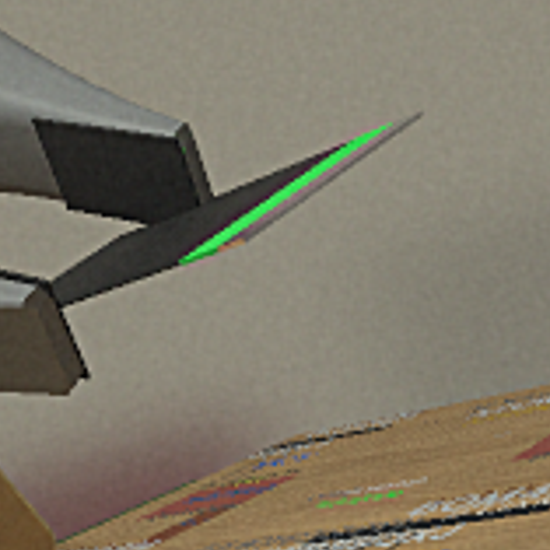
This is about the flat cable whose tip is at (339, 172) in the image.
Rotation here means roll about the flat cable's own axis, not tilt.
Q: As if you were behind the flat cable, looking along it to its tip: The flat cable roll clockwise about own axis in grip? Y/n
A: No
